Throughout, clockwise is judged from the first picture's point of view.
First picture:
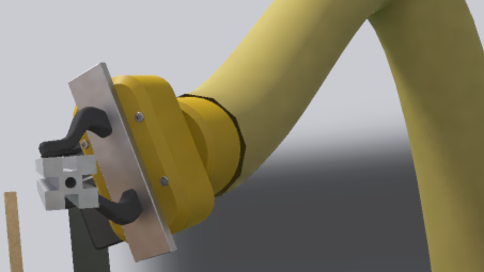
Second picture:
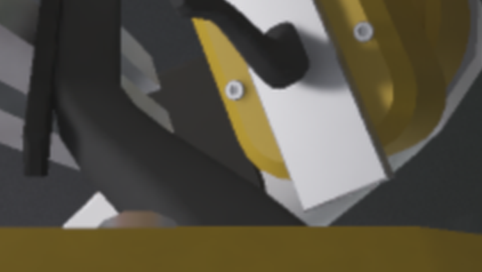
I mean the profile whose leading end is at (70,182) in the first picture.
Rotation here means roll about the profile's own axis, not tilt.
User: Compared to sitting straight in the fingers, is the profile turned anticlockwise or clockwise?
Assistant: Clockwise
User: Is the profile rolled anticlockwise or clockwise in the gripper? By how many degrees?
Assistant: Clockwise, 16.0°
